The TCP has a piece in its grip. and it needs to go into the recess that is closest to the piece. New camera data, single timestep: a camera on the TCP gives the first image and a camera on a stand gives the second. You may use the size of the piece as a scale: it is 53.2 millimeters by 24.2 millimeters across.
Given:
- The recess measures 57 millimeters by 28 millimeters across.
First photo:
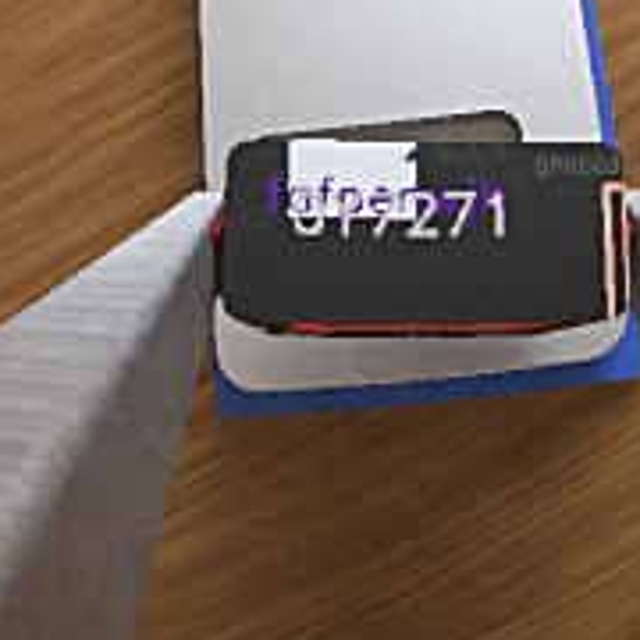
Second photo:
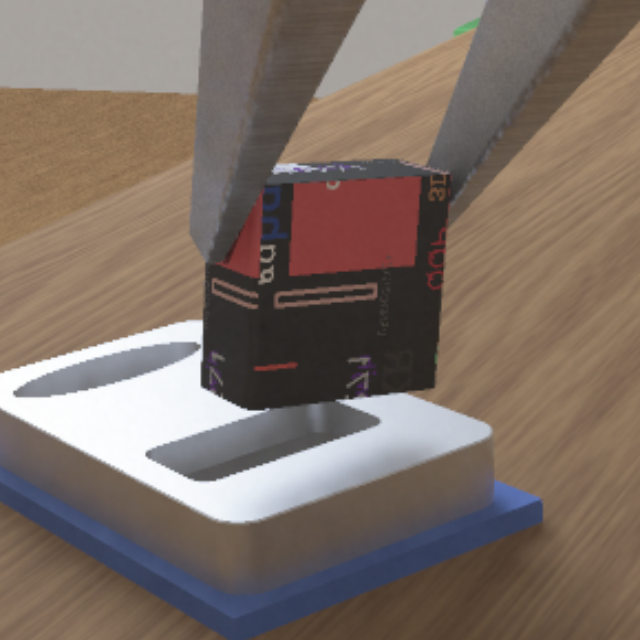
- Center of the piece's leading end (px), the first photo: (405, 271)
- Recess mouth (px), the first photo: (386, 189)
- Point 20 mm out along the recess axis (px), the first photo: (376, 170)
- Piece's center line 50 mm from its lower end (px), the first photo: (427, 233)
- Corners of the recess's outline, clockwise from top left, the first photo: (244, 137), (518, 106), (536, 241), (252, 270)
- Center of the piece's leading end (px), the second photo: (318, 386)
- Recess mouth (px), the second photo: (263, 437)
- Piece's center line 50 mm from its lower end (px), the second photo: (330, 176)
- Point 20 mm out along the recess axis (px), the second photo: (259, 360)
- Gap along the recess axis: 17.2 mm
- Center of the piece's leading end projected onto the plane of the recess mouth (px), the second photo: (322, 453)
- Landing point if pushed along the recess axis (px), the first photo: (412, 278)
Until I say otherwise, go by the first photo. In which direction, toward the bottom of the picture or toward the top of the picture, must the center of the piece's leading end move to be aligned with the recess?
Up
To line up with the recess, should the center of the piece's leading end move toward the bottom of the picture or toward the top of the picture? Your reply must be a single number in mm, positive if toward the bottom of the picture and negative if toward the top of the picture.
-18.2
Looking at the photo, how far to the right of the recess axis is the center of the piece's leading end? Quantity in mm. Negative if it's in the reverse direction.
5.1
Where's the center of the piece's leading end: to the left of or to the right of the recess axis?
Right
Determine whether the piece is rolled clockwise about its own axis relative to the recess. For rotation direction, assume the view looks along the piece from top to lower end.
Yes
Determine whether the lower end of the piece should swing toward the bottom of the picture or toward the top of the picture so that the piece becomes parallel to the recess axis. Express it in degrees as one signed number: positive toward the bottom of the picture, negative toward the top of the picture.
-1
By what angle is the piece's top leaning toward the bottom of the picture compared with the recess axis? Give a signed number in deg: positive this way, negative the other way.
-1
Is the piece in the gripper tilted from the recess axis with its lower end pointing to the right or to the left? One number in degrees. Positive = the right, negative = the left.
-8
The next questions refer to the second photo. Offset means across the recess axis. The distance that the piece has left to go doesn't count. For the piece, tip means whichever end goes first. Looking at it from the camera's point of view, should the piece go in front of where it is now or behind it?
behind
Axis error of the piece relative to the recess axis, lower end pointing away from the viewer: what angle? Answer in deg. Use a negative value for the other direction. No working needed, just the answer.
-5
